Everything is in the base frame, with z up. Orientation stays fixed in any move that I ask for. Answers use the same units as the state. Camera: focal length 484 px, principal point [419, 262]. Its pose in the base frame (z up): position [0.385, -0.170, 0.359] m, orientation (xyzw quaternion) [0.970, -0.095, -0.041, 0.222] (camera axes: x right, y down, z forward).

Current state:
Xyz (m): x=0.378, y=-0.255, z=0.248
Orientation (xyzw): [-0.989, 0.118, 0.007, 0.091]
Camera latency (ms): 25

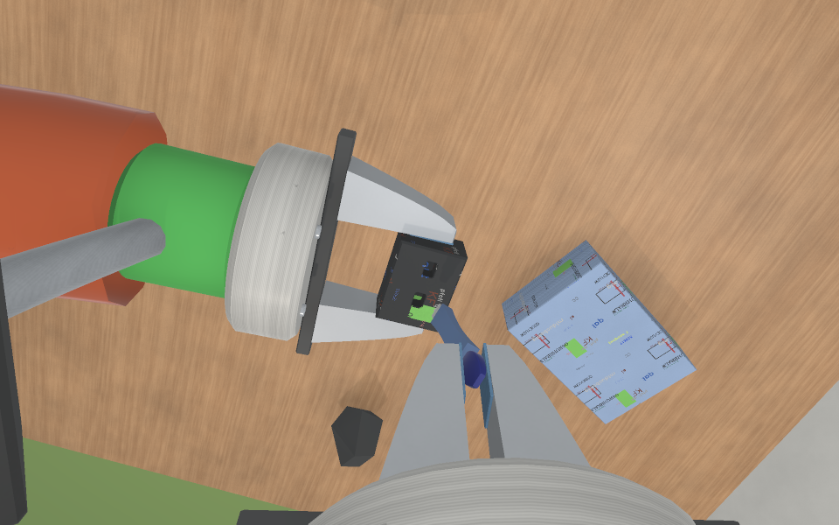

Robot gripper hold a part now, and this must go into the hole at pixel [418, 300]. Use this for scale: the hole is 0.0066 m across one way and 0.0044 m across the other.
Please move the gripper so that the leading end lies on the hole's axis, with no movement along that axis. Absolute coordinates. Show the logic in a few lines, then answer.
Now at x=0.378, y=-0.255, z=0.248
Move by x=-0.007, y=0.000, z=0.001
x: 0.378 - 0.007 = 0.371
y: -0.255 + 0.000 = -0.255
z: 0.248 + 0.001 = 0.249
So: x=0.371, y=-0.255, z=0.249
